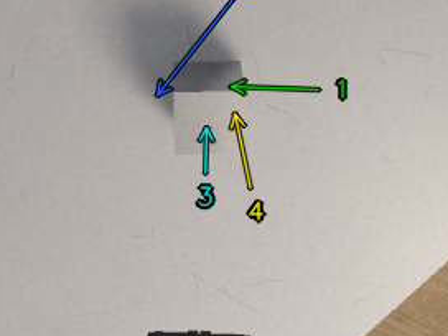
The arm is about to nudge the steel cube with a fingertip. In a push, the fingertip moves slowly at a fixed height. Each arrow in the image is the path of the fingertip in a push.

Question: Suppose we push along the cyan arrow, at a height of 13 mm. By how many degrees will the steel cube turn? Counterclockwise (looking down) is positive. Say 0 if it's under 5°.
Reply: 0
